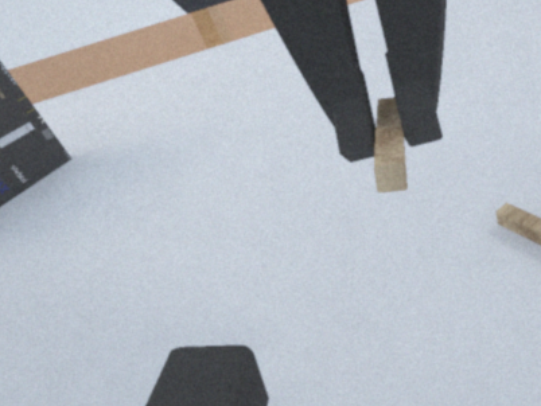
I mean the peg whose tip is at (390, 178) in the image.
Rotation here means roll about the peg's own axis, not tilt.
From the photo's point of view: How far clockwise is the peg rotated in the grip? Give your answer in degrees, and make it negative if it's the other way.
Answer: 9

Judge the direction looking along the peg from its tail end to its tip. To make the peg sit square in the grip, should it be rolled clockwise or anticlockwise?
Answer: clockwise

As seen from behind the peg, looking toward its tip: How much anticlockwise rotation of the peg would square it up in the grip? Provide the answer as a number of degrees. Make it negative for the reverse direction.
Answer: -9
